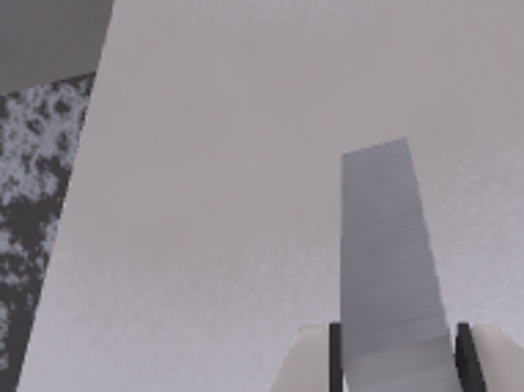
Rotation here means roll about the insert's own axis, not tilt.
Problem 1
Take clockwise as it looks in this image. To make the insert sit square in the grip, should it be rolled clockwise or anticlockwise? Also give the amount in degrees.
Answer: 15° clockwise
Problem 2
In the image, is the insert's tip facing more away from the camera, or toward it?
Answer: Away
